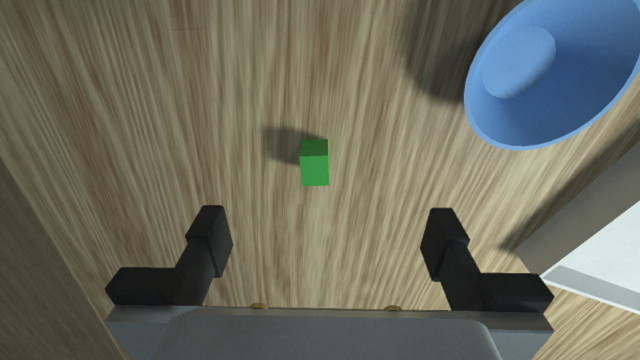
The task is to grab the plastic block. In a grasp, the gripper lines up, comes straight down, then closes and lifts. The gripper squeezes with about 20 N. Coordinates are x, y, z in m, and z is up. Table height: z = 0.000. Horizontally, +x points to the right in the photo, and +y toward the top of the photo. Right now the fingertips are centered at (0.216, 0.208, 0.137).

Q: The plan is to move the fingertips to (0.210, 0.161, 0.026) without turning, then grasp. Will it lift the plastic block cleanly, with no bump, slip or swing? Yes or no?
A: Yes

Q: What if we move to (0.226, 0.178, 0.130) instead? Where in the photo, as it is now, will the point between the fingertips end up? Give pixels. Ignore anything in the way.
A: (345, 261)

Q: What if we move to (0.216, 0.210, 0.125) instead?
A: (326, 207)

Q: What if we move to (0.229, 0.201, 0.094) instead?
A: (349, 184)

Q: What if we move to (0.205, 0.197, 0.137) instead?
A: (301, 244)
